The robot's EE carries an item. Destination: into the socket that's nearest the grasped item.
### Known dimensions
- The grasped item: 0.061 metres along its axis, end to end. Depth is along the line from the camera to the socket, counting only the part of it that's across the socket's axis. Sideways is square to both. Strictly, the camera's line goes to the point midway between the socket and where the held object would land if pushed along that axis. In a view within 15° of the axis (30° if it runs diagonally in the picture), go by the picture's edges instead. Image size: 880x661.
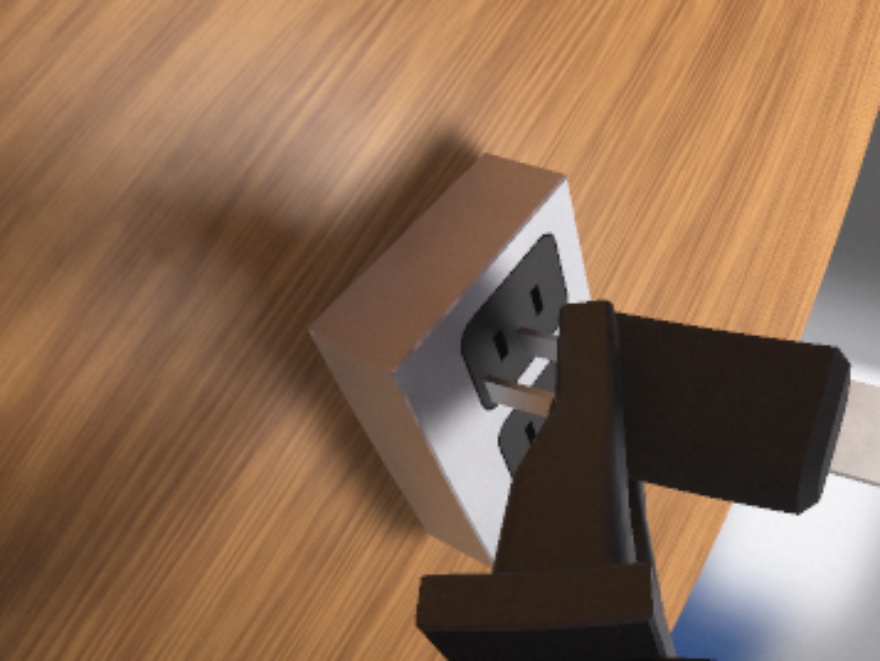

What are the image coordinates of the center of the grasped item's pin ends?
(504, 363)
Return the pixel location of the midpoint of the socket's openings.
(519, 322)
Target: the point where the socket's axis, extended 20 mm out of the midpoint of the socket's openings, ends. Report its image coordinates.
(610, 355)
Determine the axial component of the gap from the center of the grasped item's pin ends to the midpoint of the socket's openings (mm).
2.0 mm
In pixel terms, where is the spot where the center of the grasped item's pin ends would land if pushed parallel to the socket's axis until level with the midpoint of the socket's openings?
(496, 360)
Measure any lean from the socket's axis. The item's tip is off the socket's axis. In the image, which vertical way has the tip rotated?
Down
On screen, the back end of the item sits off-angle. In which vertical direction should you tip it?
Down
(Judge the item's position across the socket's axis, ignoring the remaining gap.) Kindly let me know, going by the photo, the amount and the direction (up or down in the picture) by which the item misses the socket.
Down, 8.4 mm
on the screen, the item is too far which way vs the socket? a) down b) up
a
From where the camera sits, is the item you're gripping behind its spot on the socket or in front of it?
In front
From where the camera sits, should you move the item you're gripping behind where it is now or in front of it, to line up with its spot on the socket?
Behind
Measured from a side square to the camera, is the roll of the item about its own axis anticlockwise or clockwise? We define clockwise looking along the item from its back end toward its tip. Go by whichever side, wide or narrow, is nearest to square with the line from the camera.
Clockwise
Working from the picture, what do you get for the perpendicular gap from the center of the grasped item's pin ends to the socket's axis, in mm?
8.9 mm
